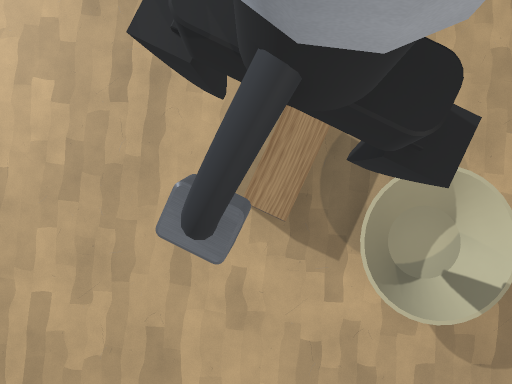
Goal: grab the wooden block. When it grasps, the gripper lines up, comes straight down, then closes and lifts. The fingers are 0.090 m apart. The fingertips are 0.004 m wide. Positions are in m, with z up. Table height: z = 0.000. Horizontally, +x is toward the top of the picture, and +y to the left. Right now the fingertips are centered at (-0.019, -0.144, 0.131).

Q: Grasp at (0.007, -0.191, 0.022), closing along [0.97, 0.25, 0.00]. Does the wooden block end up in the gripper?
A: No.
